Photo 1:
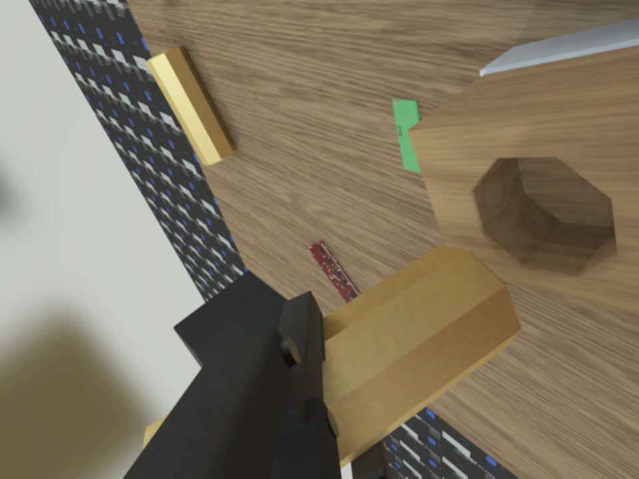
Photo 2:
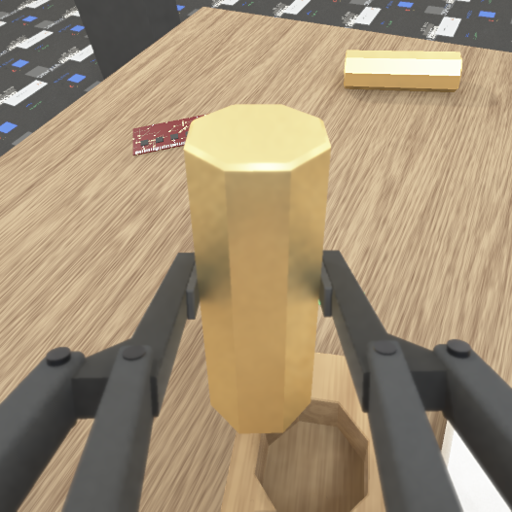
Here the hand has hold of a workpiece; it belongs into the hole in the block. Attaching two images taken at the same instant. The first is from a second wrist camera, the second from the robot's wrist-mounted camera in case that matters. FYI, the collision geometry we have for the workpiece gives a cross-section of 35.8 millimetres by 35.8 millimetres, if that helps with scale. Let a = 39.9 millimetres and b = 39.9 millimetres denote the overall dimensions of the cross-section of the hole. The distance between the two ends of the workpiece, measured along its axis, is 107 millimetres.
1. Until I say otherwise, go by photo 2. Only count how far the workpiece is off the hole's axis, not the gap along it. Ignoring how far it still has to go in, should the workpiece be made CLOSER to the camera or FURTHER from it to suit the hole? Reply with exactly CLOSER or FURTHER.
CLOSER
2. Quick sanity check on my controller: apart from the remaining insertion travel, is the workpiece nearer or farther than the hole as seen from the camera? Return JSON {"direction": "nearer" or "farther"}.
{"direction": "farther"}
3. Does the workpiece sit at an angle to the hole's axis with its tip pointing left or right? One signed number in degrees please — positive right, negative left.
-7
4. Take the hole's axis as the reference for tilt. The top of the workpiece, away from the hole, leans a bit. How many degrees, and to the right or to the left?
7° to the right
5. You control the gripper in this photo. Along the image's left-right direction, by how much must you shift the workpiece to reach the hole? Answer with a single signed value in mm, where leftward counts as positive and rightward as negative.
-14.5 mm
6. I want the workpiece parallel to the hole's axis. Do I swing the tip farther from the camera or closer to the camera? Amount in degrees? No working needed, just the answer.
farther, 11°
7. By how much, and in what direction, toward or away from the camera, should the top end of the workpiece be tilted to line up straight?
11° toward the camera
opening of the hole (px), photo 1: [536, 219]
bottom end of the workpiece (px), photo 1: [475, 293]
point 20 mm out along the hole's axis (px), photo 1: [500, 258]
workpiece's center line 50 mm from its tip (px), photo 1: [350, 377]
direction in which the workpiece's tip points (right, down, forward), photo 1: [0.84, -0.48, 0.25]
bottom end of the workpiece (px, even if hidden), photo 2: [260, 386]
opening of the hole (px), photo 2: [312, 456]
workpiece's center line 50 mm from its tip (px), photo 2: [259, 289]
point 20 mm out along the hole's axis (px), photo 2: [310, 438]
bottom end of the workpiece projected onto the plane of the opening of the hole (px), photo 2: [264, 403]
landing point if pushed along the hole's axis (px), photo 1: [502, 263]
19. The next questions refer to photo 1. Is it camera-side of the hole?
No.
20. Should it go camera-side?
Yes.
